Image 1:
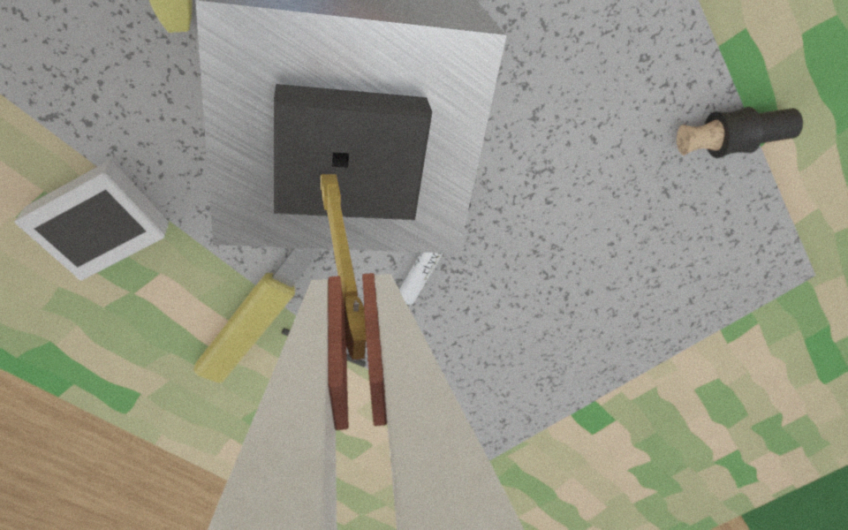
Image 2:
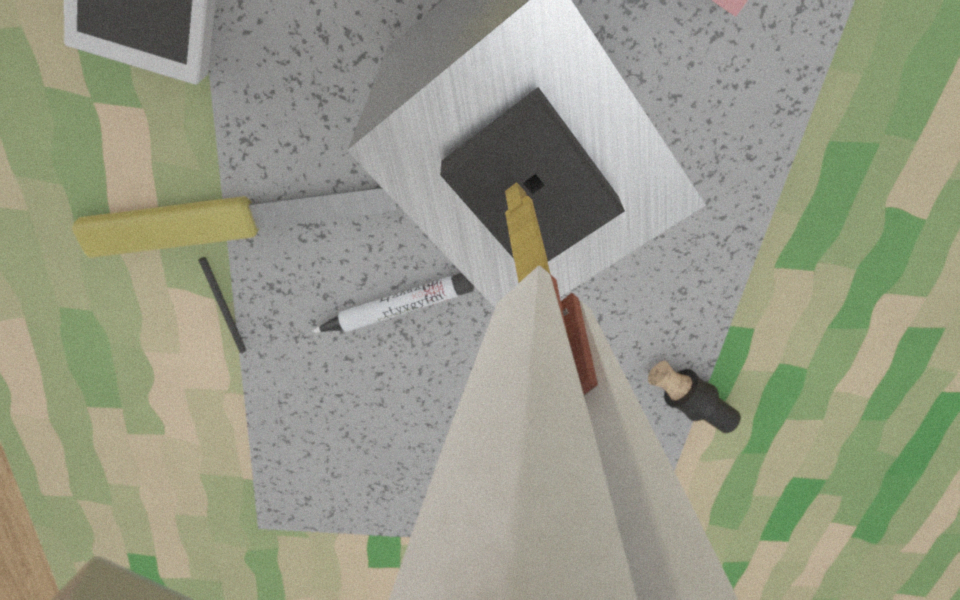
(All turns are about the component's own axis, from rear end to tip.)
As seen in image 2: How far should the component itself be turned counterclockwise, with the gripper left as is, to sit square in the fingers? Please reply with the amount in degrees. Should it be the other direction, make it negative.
7
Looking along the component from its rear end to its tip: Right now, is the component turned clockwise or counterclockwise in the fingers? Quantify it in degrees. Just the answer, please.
clockwise, 7°
